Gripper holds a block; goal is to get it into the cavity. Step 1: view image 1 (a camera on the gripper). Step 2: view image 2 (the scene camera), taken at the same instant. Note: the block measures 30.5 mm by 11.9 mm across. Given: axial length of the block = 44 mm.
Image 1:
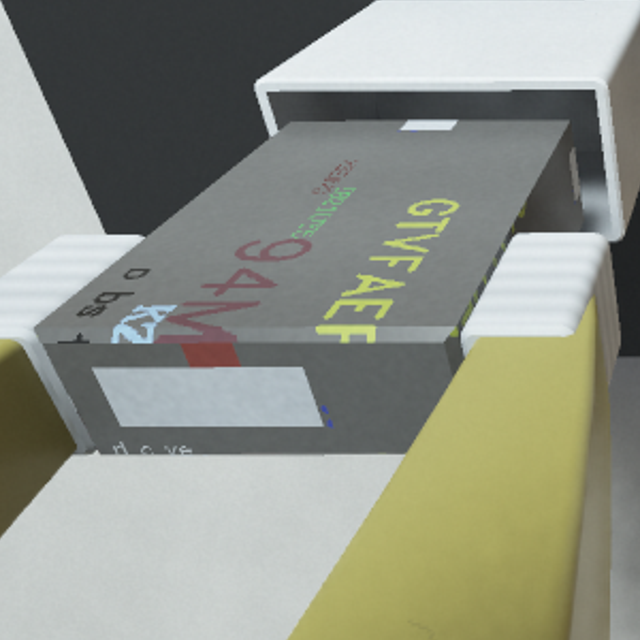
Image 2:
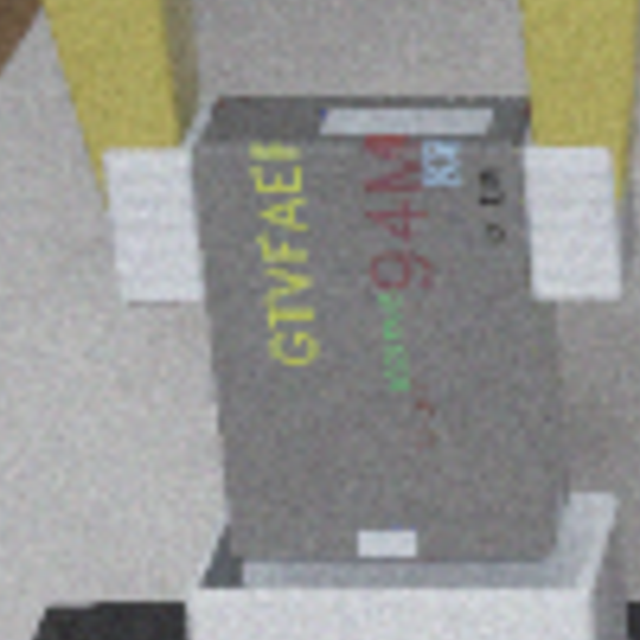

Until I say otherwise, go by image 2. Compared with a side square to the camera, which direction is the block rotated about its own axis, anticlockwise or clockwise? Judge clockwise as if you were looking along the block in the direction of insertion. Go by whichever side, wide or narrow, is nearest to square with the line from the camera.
Clockwise
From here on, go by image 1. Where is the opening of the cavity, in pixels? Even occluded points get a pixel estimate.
(447, 165)
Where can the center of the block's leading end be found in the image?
(444, 169)
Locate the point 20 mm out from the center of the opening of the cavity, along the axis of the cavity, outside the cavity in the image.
(384, 246)
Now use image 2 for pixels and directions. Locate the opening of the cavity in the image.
(404, 542)
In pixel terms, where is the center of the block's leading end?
(403, 533)
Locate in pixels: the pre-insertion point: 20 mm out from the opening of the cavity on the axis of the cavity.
(387, 356)
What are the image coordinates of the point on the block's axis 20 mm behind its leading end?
(386, 347)
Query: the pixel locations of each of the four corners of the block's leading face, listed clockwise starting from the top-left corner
(264, 507), (561, 507), (544, 559), (242, 560)
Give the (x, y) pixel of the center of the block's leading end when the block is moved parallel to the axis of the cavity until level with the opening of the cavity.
(404, 542)
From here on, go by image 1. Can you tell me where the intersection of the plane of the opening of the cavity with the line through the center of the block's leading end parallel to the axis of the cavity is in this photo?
(447, 165)
